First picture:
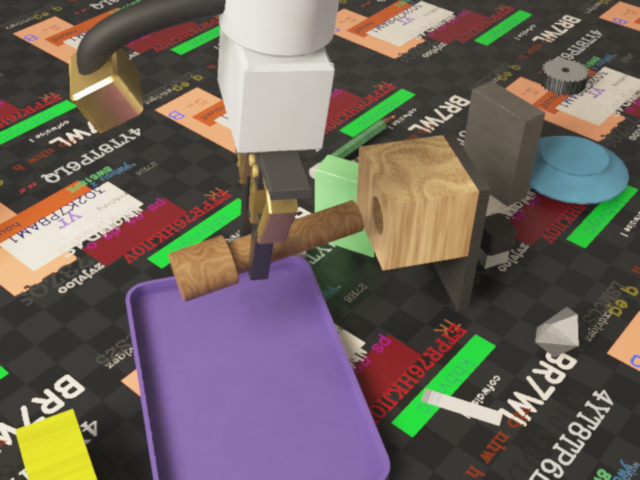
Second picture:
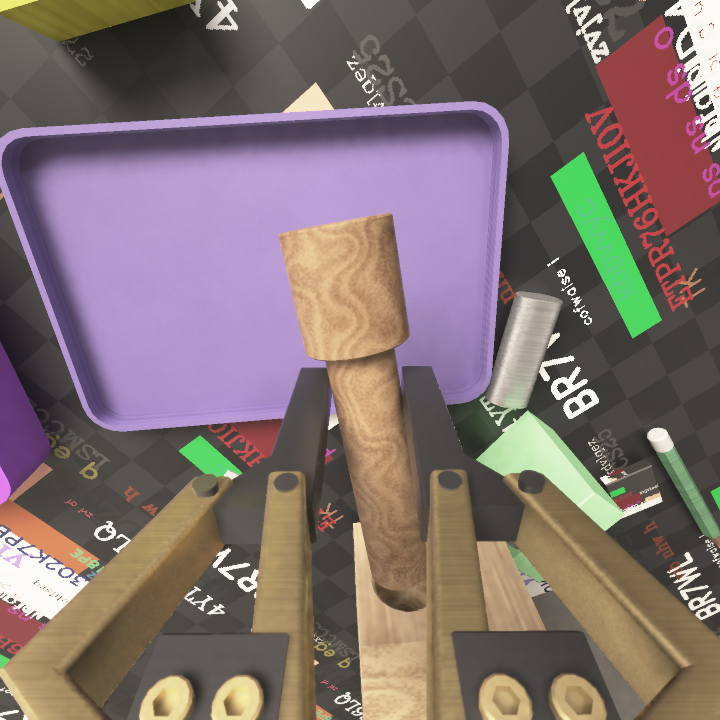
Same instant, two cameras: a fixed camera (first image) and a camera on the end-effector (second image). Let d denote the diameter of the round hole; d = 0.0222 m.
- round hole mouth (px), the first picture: (377, 216)
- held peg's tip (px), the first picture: (356, 215)
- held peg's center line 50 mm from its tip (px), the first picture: (275, 243)
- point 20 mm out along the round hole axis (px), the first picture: (344, 221)
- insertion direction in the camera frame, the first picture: [0.97, -0.15, 0.19]
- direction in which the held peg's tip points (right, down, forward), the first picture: [0.92, -0.32, 0.23]
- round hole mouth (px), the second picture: (405, 579)
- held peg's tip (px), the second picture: (399, 565)
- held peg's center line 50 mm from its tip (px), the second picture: (374, 430)
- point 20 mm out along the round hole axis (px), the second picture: (406, 537)
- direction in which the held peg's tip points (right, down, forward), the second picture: [0.18, 0.93, 0.32]
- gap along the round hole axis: 13.5 mm
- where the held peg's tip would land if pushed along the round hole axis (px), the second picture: (399, 594)
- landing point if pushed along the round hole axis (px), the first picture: (379, 212)
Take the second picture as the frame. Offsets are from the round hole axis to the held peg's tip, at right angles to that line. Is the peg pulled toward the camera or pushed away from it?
pulled
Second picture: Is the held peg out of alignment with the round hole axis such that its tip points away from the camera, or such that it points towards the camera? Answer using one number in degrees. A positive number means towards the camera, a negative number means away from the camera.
4.3
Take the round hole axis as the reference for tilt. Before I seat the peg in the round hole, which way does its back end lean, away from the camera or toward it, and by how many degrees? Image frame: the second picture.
Away from the camera, by 4.3 degrees.
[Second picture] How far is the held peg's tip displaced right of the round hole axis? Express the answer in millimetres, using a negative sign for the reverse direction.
-2.1
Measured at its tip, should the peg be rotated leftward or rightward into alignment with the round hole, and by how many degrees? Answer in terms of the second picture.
Leftward, 9.2°
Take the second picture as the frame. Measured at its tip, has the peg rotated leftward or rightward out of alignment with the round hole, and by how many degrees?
Rightward, 9.2°
